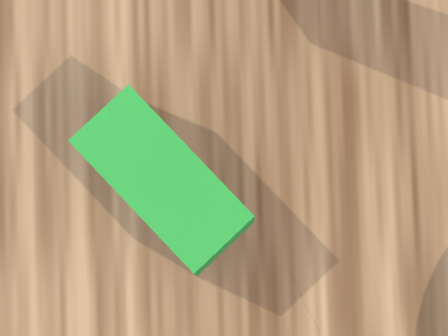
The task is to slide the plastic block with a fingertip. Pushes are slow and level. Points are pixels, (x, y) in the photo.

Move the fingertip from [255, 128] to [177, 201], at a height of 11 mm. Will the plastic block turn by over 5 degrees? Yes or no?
Yes
